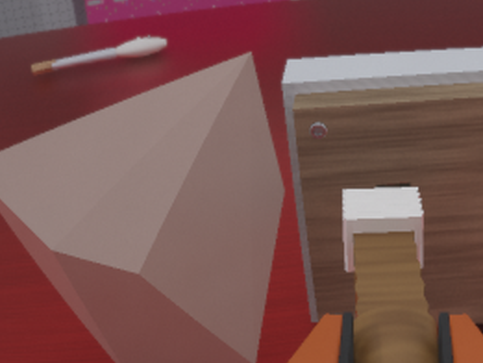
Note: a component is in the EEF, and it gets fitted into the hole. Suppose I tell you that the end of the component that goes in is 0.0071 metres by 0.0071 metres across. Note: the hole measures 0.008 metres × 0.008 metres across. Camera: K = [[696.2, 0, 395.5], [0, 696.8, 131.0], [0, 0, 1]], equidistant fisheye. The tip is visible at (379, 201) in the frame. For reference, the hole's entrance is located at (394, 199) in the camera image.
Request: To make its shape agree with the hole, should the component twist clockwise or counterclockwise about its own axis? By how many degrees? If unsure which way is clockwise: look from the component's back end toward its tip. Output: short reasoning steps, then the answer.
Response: Across its tip, its midline runs from (364, 201) to (394, 200)
Matched to the hole, that would run from (364, 202) to (394, 200)
So it's rolled about 2° clockwise
=> 2 degrees counterclockwise
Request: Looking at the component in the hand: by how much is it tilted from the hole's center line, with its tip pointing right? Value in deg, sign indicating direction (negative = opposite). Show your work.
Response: Tip at (379, 201)
50 mm back along its center line: (394, 341)
If it were straight, that would be at (394, 341)
The difference has a component of 0.0 px left
At about 5.75 px/mm, that's 0.0 / 5.75 = 0.0 mm
Its back end leans asin(0.0 / 50) = 0° that way
=> 0
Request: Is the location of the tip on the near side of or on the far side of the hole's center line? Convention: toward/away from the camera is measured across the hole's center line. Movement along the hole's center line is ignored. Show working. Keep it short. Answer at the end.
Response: Tip at (379, 201), hole at (394, 199)
Gap along the axis ≈ 6.0 mm
Pushed straight in, it lands at (377, 189)
Its miss has a component of 11.9 px to the near side
Scale that way ≈ 3.58 px/mm
Offset = 11.9 / 3.58 = 3.3 mm
=> near side
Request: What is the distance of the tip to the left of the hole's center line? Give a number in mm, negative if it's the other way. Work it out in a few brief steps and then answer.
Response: Tip at (379, 201), hole at (394, 199)
Gap along the axis ≈ 6.0 mm
Pushed straight in, it lands at (377, 189)
Its miss has a component of 14.9 px left
Scale that way ≈ 4.1 px/mm
Offset = 14.9 / 4.1 = 3.6 mm
=> 3.6
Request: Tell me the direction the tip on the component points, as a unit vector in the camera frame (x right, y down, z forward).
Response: [-0.07, -0.40, 0.91]
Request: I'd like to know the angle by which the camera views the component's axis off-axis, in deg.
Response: 30
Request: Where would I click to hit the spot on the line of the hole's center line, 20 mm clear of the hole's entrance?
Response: (400, 243)
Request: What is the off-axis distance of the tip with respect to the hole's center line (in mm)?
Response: 4.9
